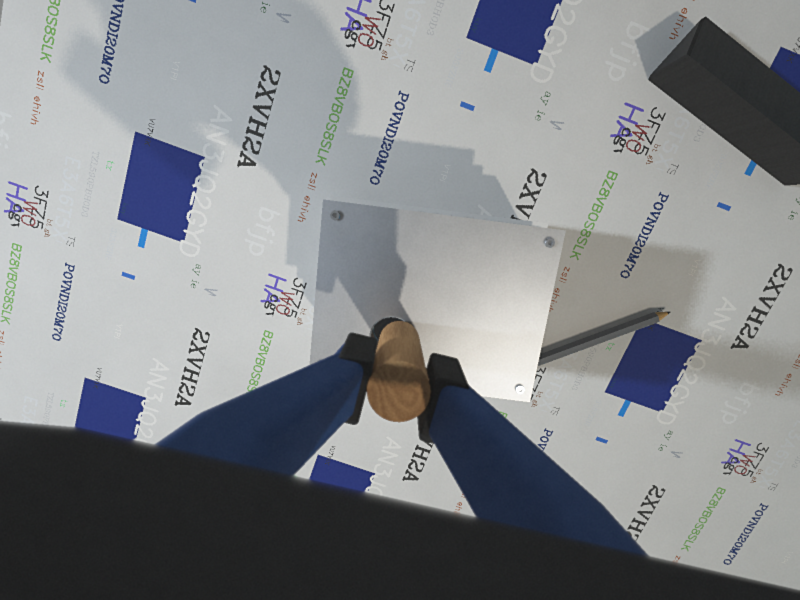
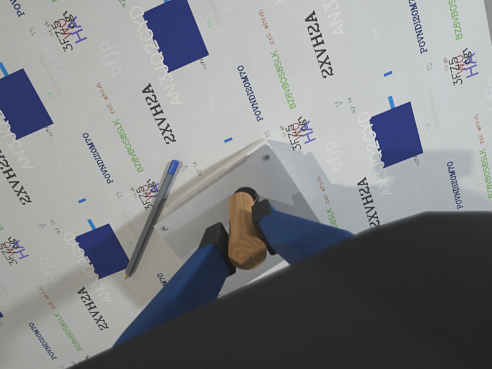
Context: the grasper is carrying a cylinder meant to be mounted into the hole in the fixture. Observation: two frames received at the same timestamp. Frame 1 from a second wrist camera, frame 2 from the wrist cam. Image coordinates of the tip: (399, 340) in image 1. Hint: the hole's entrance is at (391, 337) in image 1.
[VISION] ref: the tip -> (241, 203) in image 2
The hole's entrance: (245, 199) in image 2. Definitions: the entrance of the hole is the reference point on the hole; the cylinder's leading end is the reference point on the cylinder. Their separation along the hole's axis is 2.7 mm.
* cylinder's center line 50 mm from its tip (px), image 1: (398, 378)
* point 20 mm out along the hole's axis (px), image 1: (389, 353)
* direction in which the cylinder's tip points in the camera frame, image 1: [0.00, -0.12, 0.99]
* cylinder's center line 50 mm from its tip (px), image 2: (246, 240)
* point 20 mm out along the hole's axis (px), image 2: (246, 208)
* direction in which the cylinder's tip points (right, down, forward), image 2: [-0.06, -0.28, 0.96]
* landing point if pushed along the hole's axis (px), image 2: (241, 202)
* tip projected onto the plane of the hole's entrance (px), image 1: (399, 338)

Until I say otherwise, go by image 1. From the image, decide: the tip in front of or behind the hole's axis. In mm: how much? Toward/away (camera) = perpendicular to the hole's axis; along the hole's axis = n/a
behind, 0.2 mm

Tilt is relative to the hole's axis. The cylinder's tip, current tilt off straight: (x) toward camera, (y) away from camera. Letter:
y

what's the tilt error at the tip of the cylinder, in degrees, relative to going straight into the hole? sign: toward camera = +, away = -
-5°

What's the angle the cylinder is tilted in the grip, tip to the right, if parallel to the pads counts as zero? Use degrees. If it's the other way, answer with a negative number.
2

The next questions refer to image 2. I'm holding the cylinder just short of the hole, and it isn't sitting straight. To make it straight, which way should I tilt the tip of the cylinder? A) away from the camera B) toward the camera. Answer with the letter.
A

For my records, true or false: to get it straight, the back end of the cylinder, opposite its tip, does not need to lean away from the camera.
True
